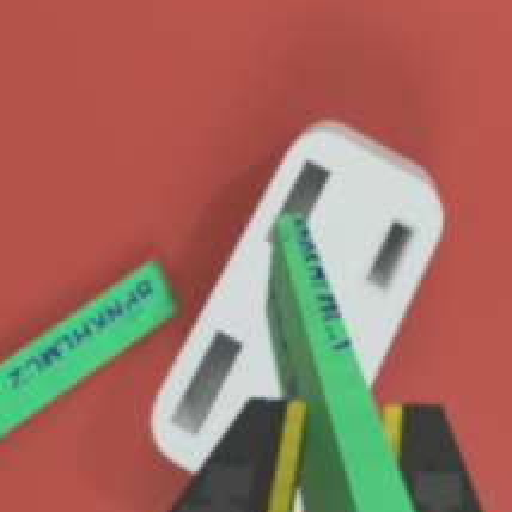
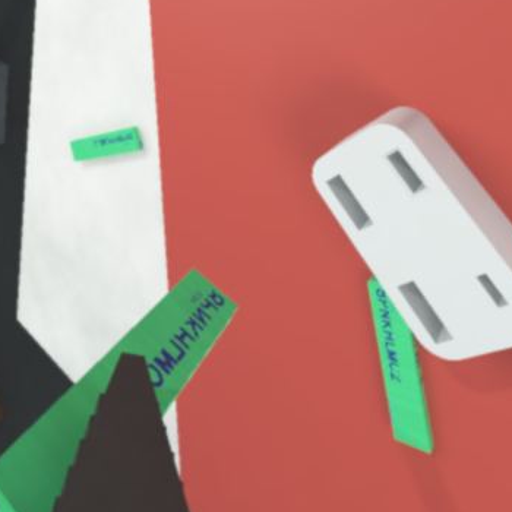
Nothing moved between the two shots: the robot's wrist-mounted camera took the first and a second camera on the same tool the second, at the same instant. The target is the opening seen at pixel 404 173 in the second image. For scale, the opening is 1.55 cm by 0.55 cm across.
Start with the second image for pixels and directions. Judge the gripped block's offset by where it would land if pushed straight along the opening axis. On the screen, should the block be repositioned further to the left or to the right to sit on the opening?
It should be repositioned further to the right.
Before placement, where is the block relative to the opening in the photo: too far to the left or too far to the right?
It's too far to the left.
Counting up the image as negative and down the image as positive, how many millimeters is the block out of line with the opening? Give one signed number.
+10.2 mm
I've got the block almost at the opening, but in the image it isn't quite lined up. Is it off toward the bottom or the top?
bottom
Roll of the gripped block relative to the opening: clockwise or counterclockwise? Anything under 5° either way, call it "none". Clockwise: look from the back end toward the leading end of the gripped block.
Counterclockwise
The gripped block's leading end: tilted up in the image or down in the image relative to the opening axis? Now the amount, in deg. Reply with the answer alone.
10° down
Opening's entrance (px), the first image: [389, 255]
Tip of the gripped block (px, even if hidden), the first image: [284, 260]
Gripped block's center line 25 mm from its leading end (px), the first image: [305, 339]
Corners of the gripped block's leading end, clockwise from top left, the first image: [278, 217], [298, 216], [289, 302], [269, 304]
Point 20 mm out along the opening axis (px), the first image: [389, 278]
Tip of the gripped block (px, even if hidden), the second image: [212, 292]
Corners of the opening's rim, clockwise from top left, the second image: [385, 157], [396, 151], [425, 189], [412, 195]
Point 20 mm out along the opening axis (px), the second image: [387, 194]
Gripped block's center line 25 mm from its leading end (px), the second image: [168, 344]
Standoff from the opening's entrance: 84.1 mm
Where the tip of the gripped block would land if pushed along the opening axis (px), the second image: [336, 179]
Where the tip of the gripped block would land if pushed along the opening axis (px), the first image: [321, 172]
